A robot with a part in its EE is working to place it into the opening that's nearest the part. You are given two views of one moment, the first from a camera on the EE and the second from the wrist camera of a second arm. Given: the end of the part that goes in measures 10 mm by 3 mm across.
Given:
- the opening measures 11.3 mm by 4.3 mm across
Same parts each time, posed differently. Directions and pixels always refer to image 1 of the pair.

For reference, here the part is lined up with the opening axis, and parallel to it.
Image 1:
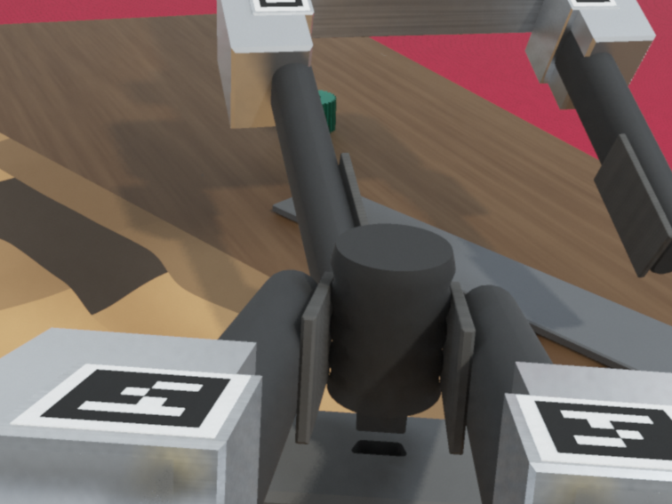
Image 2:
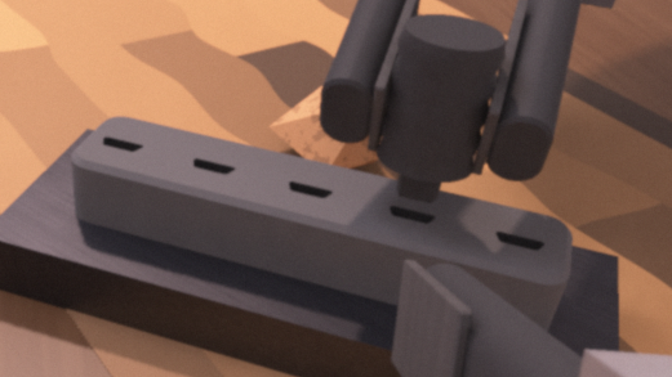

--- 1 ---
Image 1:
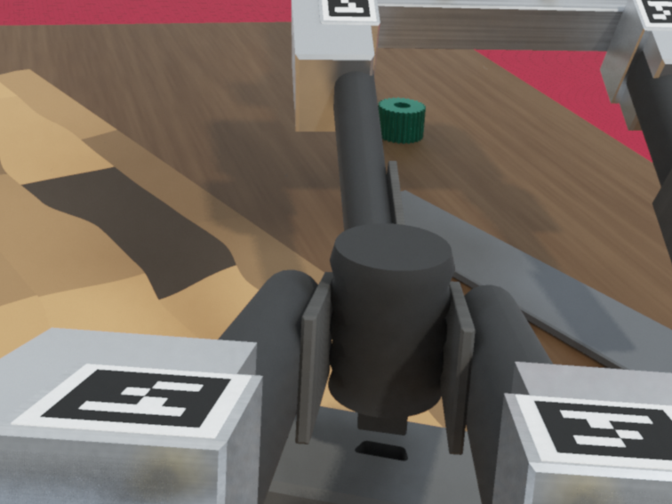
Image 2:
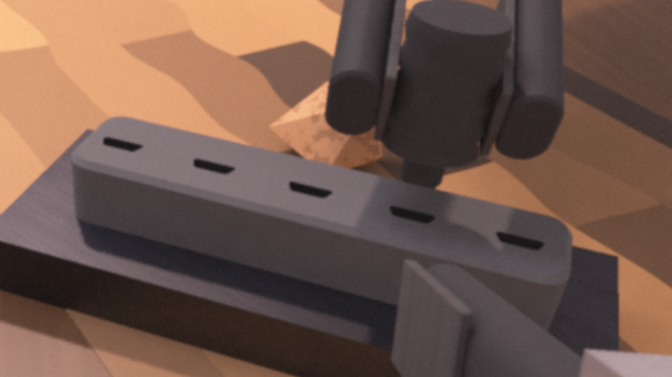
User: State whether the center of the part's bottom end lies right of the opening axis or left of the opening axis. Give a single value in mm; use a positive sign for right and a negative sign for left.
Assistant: -0.3
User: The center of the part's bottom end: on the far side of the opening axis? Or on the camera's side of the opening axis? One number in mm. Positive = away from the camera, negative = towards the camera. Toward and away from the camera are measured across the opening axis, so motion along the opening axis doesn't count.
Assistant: -2.3
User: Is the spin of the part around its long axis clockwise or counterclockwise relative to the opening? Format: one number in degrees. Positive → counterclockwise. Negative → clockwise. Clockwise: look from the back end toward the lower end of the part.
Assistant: 2
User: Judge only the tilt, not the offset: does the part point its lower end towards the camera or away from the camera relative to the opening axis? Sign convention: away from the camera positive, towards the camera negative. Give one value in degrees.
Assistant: 0
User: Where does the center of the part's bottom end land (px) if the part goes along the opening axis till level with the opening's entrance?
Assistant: (380, 457)
